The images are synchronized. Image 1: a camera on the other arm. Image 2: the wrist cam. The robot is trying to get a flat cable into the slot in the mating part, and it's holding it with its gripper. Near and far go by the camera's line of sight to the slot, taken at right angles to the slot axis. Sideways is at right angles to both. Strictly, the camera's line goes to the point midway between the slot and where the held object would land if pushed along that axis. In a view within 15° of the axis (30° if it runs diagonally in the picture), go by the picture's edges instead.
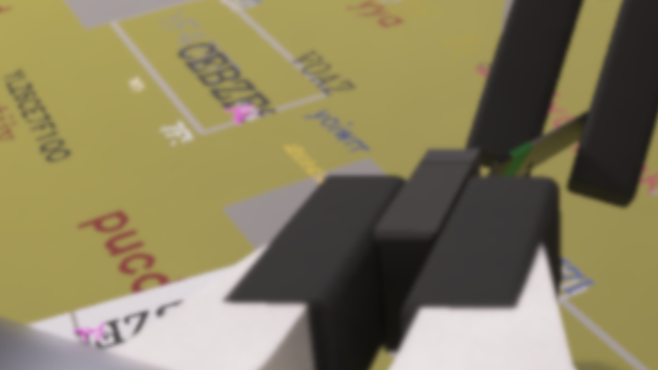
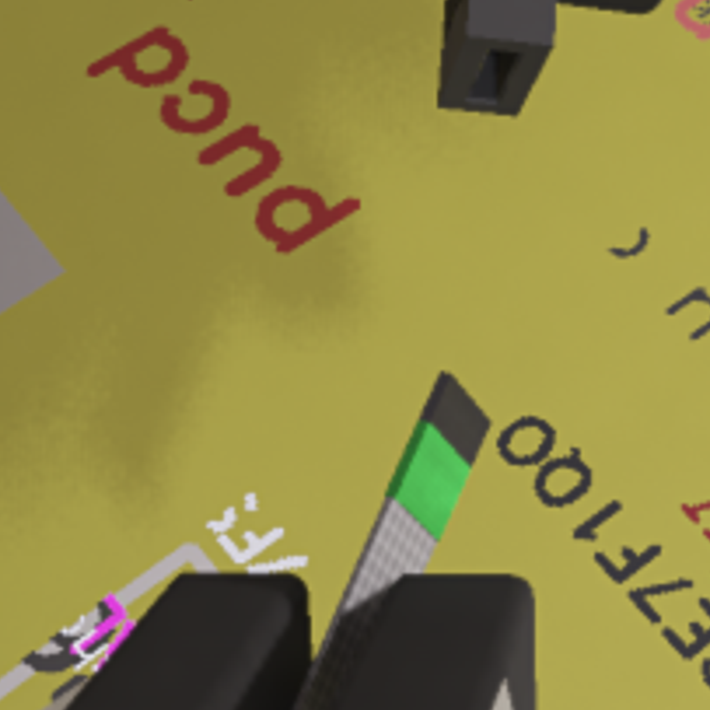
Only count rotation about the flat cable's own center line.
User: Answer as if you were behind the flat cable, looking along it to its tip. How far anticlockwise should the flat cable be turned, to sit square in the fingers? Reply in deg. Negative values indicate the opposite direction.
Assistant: -16
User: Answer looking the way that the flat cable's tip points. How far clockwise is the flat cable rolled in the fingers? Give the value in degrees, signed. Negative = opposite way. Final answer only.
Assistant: -16
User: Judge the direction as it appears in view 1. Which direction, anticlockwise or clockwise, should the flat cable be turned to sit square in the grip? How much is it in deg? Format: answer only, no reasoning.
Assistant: Anticlockwise, 16 degrees
